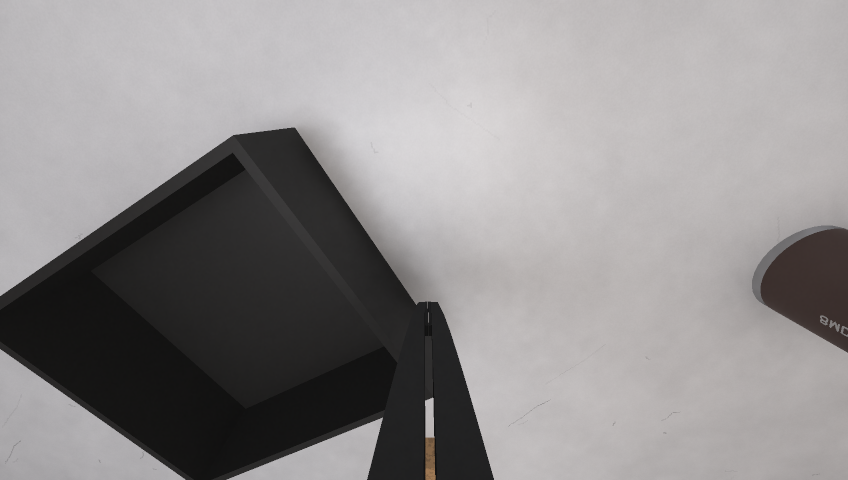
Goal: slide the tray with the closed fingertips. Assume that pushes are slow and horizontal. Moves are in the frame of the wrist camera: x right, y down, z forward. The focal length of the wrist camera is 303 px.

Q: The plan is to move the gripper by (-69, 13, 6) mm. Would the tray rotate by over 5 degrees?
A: No.

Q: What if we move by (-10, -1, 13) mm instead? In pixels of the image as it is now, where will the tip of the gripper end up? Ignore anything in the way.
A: (407, 298)
